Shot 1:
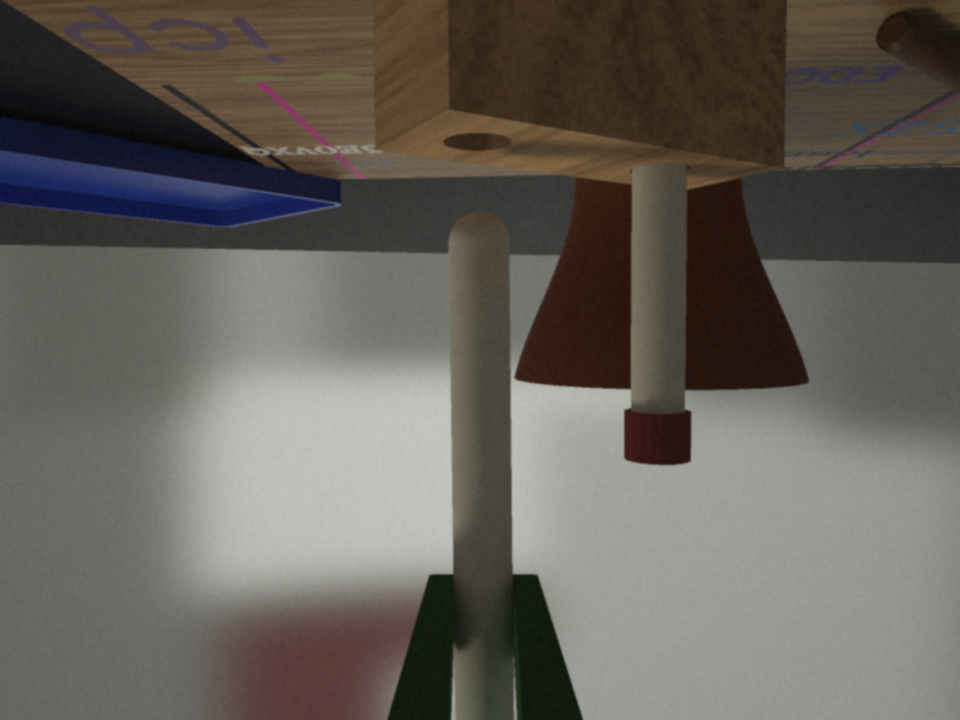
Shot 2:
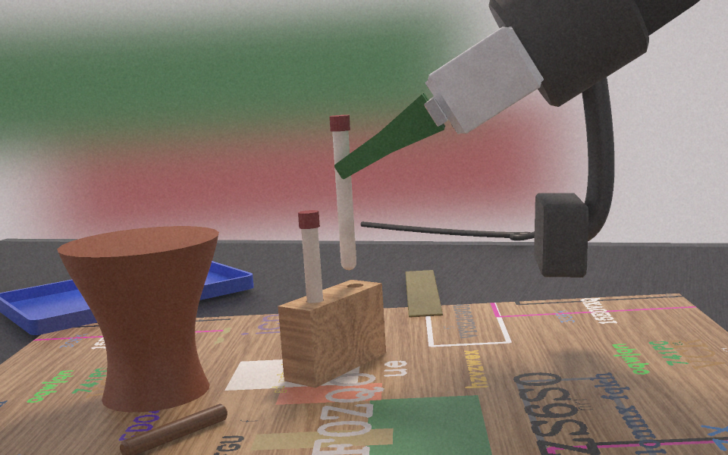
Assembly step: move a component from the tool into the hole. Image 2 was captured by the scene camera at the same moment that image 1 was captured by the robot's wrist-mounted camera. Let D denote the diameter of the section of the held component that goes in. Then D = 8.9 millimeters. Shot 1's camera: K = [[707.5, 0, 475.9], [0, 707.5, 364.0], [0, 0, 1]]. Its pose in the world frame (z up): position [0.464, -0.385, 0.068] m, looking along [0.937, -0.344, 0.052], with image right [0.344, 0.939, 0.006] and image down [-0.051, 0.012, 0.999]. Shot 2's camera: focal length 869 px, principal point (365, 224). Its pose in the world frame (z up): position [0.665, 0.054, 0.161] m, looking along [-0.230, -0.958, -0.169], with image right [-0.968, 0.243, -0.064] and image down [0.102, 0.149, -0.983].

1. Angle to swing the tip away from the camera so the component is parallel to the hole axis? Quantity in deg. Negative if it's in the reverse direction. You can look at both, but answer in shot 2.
0
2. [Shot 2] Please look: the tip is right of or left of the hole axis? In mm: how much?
Left, 2.8 mm
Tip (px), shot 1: (478, 212)
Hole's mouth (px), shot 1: (477, 142)
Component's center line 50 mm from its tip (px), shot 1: (482, 551)
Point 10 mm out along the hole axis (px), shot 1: (477, 213)
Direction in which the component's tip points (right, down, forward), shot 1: [-0.01, -1.00, -0.05]
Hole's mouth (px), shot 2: (355, 285)
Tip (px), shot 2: (349, 269)
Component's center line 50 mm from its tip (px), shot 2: (343, 183)
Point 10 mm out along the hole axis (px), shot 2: (354, 268)
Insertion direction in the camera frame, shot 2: [0.06, 0.98, 0.17]
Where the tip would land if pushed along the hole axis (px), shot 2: (350, 285)
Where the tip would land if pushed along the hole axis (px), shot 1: (478, 147)
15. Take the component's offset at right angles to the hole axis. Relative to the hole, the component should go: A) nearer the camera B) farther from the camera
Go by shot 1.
A
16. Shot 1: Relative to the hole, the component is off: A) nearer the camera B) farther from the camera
B
